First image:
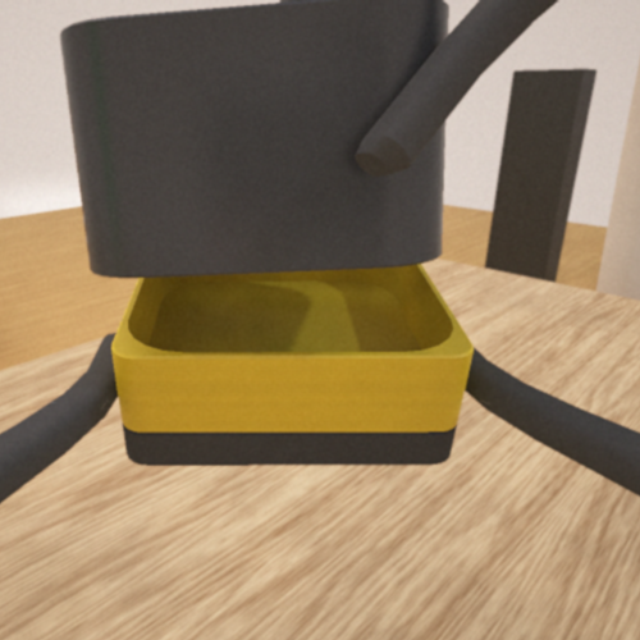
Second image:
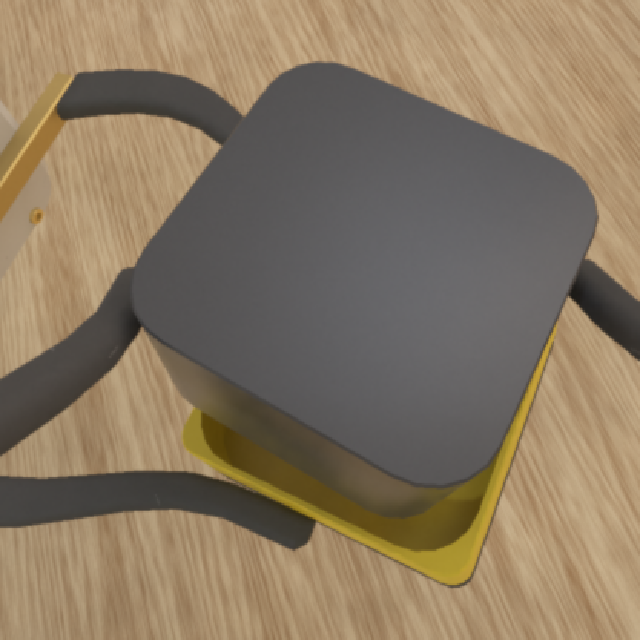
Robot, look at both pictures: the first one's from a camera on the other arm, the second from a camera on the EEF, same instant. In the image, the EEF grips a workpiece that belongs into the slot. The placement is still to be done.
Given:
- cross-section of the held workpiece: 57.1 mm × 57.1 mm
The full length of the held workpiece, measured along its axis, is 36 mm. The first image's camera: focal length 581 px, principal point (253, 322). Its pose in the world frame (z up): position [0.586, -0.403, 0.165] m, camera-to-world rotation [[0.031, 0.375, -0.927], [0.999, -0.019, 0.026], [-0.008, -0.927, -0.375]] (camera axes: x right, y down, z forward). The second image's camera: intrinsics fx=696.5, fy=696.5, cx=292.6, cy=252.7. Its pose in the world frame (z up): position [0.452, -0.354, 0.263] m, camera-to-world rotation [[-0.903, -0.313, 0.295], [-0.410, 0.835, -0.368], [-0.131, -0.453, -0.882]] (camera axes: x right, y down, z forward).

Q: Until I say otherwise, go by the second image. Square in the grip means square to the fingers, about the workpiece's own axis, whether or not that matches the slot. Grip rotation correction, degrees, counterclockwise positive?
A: +31.2°
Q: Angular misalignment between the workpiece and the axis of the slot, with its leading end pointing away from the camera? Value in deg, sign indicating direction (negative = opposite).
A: 8.0
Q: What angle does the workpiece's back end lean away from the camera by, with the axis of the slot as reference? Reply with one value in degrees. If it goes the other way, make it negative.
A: -8.0
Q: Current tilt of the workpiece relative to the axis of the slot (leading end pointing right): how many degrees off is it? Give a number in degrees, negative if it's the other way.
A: -12.0
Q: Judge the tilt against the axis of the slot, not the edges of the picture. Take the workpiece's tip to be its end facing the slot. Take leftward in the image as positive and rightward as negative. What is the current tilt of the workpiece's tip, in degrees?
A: 12.0°
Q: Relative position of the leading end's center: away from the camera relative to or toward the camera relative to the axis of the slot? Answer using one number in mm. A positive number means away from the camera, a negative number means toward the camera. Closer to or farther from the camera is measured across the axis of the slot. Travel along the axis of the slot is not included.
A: 5
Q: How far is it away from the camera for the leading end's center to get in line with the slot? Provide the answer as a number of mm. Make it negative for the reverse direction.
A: -5
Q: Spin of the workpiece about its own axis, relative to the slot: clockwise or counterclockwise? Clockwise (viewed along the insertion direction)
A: Clockwise
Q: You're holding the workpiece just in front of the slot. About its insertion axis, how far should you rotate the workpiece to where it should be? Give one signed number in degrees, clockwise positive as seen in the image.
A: -4.0°
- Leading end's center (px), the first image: (268, 246)
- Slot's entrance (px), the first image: (284, 277)
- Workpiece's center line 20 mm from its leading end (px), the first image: (262, 138)
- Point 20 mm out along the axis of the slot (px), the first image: (287, 181)
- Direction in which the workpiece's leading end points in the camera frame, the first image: [0.06, 0.96, 0.26]
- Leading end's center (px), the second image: (352, 326)
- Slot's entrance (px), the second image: (367, 364)
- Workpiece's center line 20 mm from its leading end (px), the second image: (361, 284)
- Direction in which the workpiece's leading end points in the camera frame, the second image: [0.00, 0.45, 0.89]
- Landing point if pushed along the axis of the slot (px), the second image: (359, 342)
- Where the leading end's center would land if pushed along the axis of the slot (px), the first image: (267, 284)
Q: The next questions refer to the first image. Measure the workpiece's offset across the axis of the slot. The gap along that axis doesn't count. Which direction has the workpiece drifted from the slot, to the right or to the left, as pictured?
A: It has drifted to the left.
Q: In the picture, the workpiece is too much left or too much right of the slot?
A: Too much left
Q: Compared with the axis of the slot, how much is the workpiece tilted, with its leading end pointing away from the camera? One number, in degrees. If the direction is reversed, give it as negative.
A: -13.9
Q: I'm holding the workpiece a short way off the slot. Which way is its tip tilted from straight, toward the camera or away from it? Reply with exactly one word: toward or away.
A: toward
